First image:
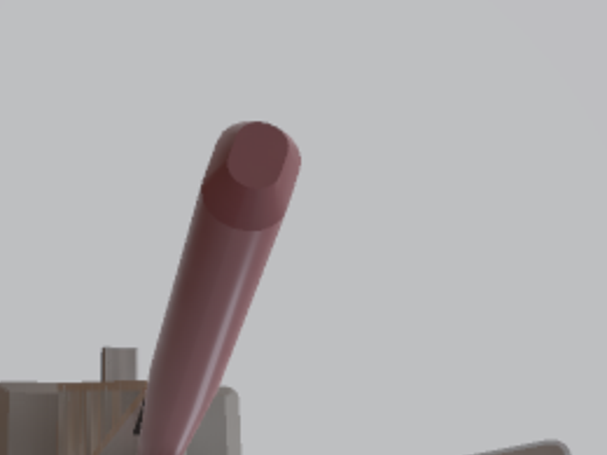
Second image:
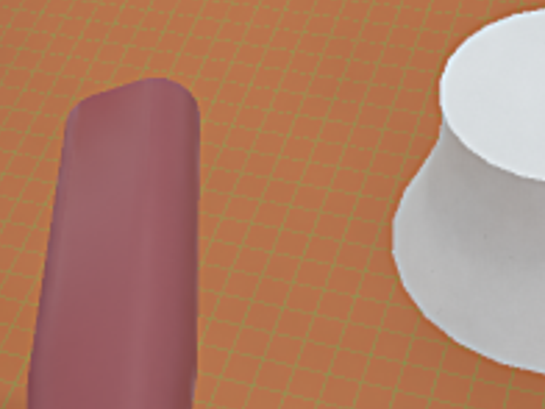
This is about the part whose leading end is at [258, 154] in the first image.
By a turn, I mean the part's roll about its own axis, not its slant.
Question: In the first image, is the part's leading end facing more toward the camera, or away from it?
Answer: Toward
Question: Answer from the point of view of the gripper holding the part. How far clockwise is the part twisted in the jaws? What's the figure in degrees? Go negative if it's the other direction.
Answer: -19
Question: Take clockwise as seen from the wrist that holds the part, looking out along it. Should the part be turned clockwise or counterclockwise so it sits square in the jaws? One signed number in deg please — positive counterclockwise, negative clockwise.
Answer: -19
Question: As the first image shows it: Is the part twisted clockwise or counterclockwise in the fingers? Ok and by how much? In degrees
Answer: 19° clockwise
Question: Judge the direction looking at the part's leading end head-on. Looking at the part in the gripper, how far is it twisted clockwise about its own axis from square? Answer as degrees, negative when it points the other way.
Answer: +19
